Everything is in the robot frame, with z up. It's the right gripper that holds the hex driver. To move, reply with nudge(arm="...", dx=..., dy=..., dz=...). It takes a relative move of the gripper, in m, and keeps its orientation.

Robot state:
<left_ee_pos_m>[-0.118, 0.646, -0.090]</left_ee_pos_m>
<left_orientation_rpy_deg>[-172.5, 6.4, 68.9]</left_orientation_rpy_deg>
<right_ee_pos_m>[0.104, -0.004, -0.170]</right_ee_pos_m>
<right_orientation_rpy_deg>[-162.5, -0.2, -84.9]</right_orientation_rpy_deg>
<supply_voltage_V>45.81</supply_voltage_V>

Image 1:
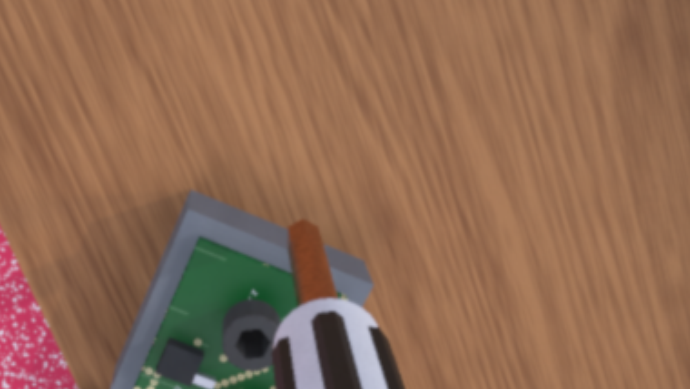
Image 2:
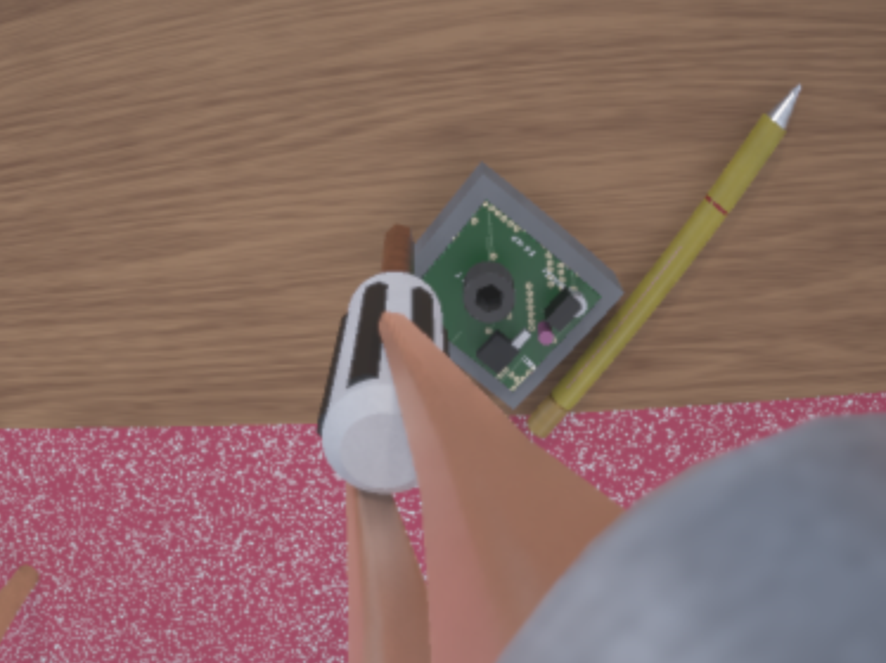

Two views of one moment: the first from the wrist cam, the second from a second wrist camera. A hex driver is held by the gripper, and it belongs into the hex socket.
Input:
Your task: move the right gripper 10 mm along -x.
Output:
nudge(arm="right", dx=-0.010, dy=0.000, dz=0.000)
